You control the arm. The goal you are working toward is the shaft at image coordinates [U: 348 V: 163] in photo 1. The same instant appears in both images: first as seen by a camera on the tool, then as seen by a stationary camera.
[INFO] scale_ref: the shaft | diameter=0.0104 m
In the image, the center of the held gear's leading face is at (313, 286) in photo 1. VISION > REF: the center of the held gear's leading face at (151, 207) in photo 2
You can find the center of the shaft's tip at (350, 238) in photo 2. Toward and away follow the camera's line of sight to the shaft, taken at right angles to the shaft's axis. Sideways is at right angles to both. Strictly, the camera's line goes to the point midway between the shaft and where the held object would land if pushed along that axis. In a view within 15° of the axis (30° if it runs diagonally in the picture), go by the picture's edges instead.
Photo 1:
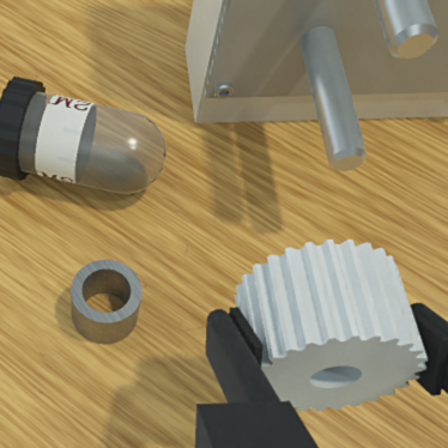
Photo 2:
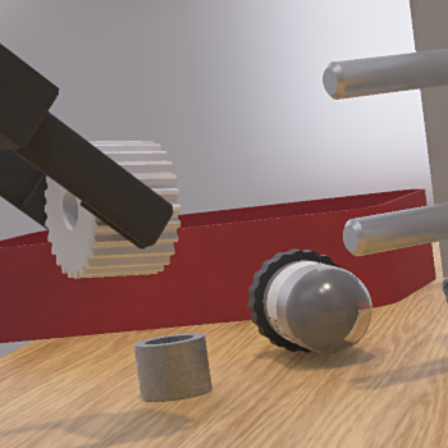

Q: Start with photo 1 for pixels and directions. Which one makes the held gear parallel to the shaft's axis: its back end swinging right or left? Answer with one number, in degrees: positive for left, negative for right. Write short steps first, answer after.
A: Leading end at (313, 286)
20 mm back along its center line: (332, 363)
If it were straight, that would be at (330, 367)
The difference has a component of 3.1 px right
At about 4.89 px/mm, that's 3.1 / 4.89 = 0.6 mm
Its back end leans asin(0.6 / 20) = 2° that way, so its leading end points left
So: 2
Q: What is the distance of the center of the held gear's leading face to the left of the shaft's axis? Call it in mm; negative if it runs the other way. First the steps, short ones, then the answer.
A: Leading end at (313, 286), shaft at (348, 163)
Gap along the axis ≈ 46.8 mm
Pushed straight on, it lands at (281, 128)
Its miss has a component of 58.0 px left
Scale that way ≈ 3.95 px/mm
Offset = 58.0 / 3.95 = 14.7 mm
So: 14.7
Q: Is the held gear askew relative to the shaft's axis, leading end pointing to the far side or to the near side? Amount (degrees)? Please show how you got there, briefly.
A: If it were straight, the held gear would be seen about 65° from end-on
It's seen about 58° from end-on
Its back end leans 65 - 58 = 7° to the near side, so its leading end points to the far side
So: far side, 7°
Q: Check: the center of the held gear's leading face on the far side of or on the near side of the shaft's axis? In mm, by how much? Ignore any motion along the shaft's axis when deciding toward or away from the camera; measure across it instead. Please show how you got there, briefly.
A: Photo 1: leading end at (313, 286), shaft at (348, 163)
Photo 2: leading end at (151, 207), shaft at (350, 238)
Let g be the gap along the axis, d the offset away from photo 1's camera, and s the offset to the right in photo 1
s ≈ -14.7 mm
In photo 1 it looks 25.2 mm out along the axis: 0.83 g + 0.56 d + 0.02 s = 25.2
In photo 2 it looks -17.8 mm across the axis (down is positive): 0.95 d - 0.32 s = -17.8
Solving: g = 46.7 mm, d = -23.7 mm
So: near side, 23.7 mm
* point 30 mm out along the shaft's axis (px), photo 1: (372, 255)
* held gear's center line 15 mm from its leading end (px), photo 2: (99, 209)
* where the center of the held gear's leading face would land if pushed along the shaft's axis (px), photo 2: (299, 184)
